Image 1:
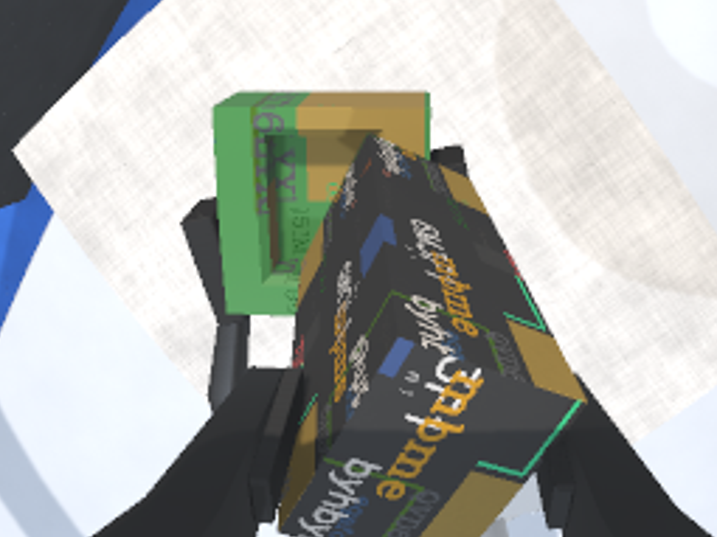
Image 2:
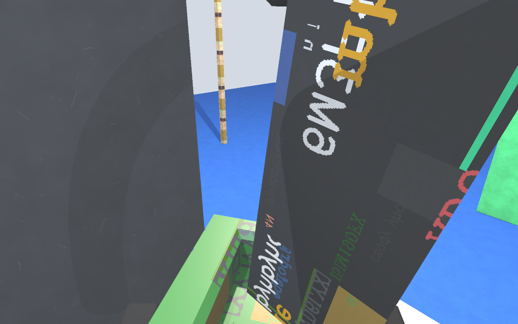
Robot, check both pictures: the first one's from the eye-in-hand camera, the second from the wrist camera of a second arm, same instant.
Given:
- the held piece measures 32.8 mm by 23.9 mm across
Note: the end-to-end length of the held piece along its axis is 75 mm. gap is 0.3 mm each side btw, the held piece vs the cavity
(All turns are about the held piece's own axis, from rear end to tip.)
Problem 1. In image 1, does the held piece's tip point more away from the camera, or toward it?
Away
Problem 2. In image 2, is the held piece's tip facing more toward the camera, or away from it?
Away
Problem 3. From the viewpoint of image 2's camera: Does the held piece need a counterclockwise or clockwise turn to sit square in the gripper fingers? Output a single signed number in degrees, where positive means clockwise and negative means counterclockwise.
-27
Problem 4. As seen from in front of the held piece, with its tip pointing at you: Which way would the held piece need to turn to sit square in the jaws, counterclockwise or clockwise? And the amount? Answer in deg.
27 degrees clockwise
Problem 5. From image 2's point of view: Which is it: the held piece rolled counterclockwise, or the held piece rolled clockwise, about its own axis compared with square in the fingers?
Clockwise
